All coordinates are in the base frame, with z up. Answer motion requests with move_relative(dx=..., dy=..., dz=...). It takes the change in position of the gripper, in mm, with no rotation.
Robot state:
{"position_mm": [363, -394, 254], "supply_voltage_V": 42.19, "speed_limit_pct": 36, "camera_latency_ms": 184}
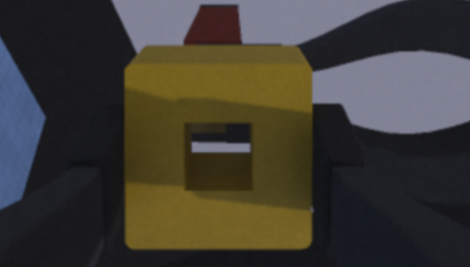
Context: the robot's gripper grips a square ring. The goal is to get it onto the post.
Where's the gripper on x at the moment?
363
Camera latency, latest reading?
184 ms
